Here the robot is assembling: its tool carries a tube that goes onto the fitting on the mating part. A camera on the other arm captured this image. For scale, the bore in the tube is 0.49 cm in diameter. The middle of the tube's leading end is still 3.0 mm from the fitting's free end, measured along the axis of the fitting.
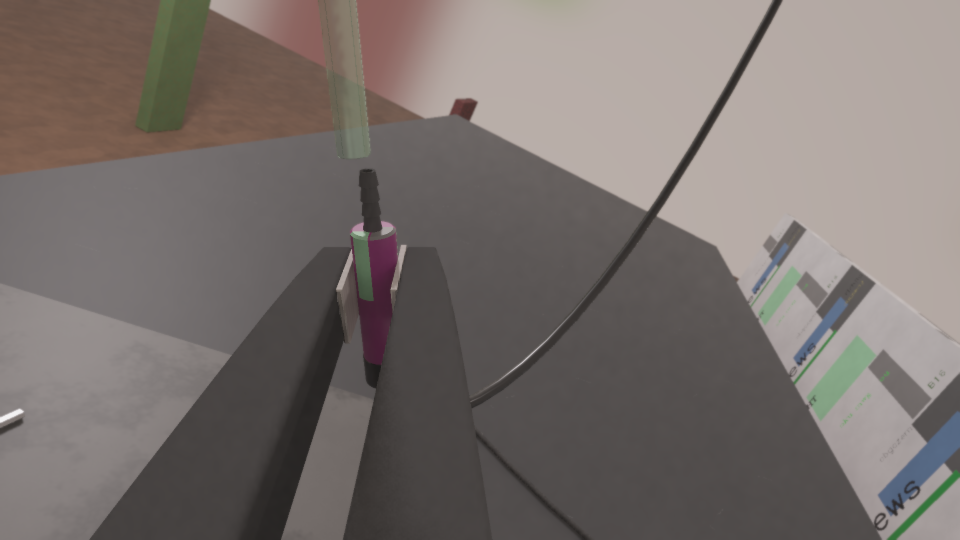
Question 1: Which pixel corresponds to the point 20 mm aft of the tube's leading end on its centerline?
(343, 60)
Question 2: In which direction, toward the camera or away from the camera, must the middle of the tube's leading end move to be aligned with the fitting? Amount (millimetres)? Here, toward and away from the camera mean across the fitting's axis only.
toward, 2.5 mm
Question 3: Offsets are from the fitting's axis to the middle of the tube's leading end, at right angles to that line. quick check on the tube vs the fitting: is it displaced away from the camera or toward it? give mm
away from the camera, 2.5 mm
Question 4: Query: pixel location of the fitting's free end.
(367, 170)
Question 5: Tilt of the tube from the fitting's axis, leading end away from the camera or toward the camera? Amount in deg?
0°
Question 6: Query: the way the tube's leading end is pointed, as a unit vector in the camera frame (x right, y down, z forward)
[0.01, 0.89, 0.47]
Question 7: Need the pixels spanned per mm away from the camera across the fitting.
1.4
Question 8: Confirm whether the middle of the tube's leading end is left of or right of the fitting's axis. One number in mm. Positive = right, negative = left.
-2.6
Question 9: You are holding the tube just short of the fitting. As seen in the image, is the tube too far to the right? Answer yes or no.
No
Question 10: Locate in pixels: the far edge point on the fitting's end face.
(367, 168)
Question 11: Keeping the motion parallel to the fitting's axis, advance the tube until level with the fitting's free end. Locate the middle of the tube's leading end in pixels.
(355, 168)
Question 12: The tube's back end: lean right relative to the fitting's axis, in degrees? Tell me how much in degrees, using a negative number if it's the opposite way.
0
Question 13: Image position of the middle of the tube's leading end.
(354, 155)
